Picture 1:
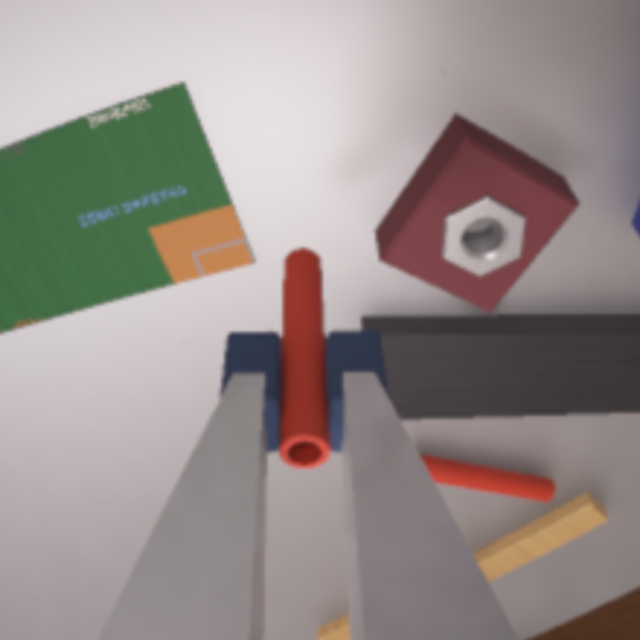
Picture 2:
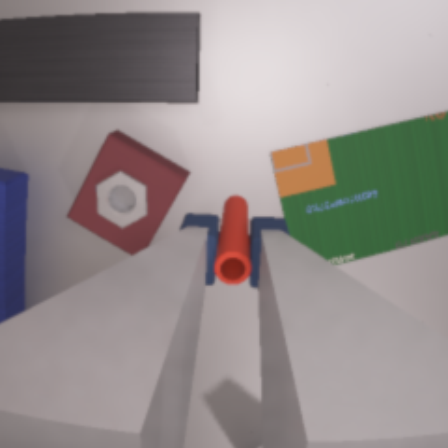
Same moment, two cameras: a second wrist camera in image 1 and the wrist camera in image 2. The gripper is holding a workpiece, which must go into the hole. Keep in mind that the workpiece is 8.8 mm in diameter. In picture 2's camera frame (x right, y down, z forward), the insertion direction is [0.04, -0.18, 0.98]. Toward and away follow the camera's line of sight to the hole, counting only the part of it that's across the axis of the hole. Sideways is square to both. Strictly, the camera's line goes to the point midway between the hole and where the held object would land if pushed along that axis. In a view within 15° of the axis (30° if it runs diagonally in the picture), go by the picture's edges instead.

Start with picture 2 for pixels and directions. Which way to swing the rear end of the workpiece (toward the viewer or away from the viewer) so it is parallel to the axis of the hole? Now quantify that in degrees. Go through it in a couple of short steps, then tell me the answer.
If it were straight, the workpiece would be seen about 15° from end-on
It's seen about 15° from end-on
Its rear end leans 15 - 15 = 0°
Answer: 0°
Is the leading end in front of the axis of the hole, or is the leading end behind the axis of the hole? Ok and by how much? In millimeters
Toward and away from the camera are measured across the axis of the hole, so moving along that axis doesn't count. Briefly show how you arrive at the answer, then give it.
Picture 2: leading end at (235, 207), hole at (120, 200)
Picture 1: leading end at (302, 263), hole at (484, 238)
Let g be the gap along the axis, d the offset away from picture 2's camera, and s the offset to the right in picture 2
s ≈ 38.4 mm
In picture 2 it looks -26.6 mm out along the axis: 0.35 g + 0.89 d - 0.28 s = -26.6
In picture 1 it looks -9.2 mm out along the axis: 0.57 g - 0.52 d - 0.64 s = -9.2
Solving: g = 7.9 mm, d = -20.9 mm
Answer: 20.9 mm in front
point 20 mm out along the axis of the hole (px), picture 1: (502, 287)
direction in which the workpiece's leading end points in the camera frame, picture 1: [-0.02, -0.68, 0.73]
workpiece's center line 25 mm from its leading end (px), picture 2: (234, 228)
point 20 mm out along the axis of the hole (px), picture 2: (106, 215)
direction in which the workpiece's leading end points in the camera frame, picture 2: [0.04, -0.18, 0.98]
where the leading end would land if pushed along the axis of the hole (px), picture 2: (236, 201)
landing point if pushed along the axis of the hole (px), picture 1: (302, 244)
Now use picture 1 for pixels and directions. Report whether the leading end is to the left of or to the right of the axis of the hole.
left
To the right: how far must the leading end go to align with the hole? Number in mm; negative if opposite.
42.9
